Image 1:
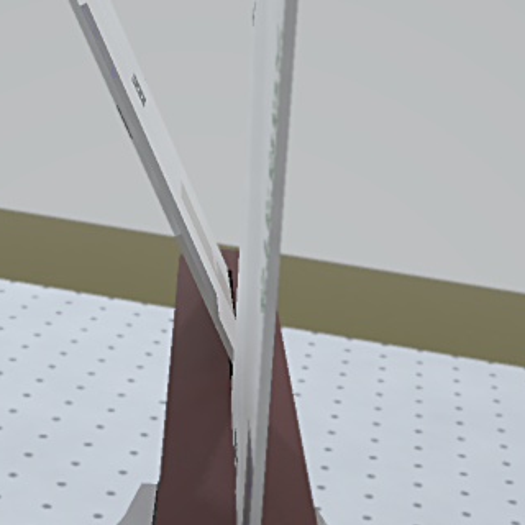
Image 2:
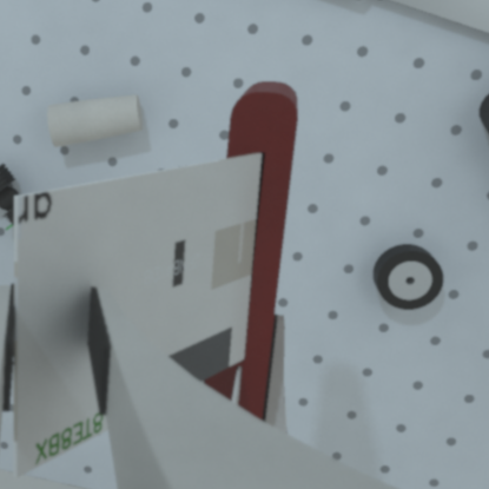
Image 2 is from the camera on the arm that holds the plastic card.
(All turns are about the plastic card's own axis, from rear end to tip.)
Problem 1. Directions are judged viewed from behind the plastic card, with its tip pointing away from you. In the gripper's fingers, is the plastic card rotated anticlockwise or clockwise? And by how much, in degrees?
Anticlockwise, 2 deg

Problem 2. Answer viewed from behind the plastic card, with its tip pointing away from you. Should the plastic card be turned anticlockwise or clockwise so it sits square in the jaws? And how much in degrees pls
Clockwise, 2 deg

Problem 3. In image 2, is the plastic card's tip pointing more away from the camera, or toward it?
Away
